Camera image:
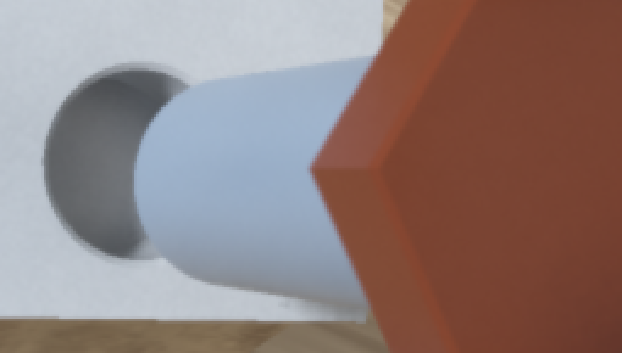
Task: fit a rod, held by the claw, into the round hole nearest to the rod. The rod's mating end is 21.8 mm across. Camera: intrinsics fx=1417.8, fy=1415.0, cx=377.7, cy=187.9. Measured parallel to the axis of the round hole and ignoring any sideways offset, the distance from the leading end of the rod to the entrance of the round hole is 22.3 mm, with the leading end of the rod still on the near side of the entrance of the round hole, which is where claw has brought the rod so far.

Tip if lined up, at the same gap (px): [220, 163]
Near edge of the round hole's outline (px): [50, 165]
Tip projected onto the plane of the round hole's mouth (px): [149, 181]
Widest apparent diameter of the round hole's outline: 192 px
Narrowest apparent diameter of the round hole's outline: 181 px
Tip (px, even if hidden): [225, 182]
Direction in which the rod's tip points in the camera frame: [-0.50, -0.01, 0.87]
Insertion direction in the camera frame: [-0.50, -0.01, 0.87]
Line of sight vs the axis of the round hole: 21 degrees
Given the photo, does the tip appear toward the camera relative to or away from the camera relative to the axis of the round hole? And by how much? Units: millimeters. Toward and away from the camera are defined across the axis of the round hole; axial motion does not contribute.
Away, 0.5 mm
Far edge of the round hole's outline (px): [233, 164]
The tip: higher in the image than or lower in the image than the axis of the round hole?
Lower
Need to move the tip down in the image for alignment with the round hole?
No
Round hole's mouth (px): [145, 165]
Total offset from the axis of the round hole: 2.1 mm
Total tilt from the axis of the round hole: 0 degrees
